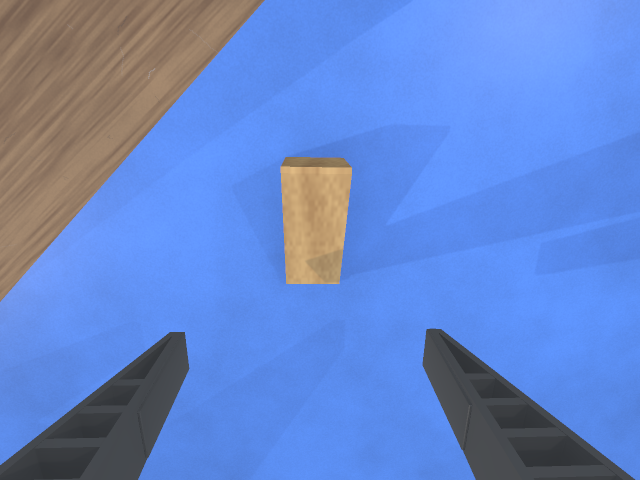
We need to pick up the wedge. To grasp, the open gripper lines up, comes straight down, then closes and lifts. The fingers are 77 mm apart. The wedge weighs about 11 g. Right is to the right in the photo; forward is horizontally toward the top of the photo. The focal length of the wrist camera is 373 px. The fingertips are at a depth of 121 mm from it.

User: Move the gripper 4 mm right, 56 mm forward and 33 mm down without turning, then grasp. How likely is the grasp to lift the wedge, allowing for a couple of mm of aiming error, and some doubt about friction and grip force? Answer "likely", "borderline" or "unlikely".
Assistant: likely
